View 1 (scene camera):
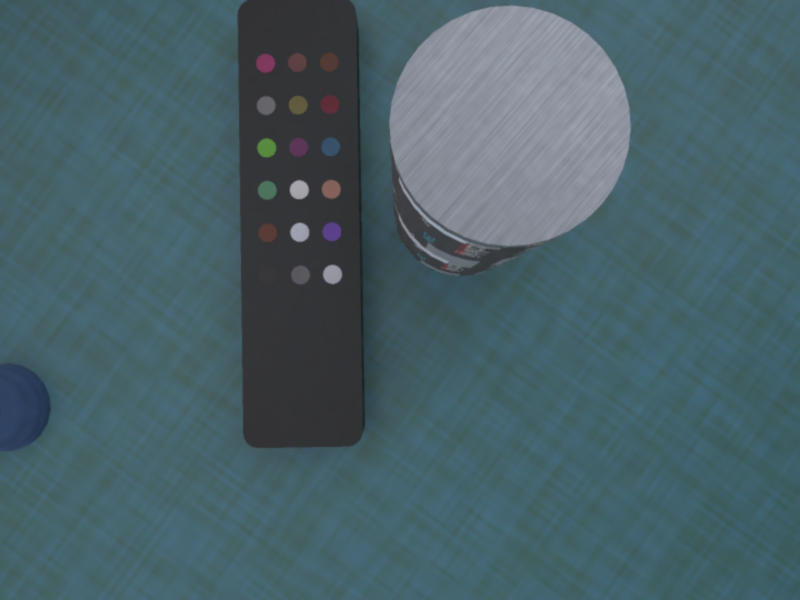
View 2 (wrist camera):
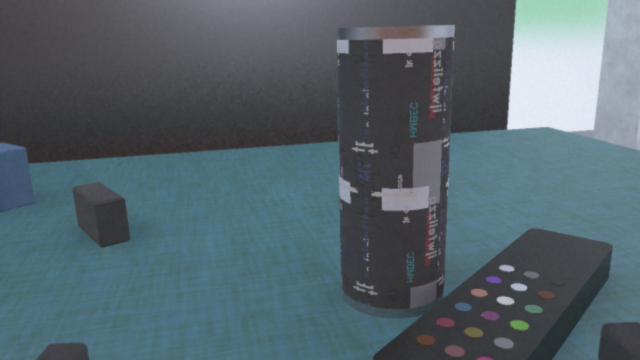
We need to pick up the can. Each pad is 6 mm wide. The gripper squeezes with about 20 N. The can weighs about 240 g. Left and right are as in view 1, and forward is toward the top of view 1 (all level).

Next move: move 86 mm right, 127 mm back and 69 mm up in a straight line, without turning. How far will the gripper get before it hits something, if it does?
All the way
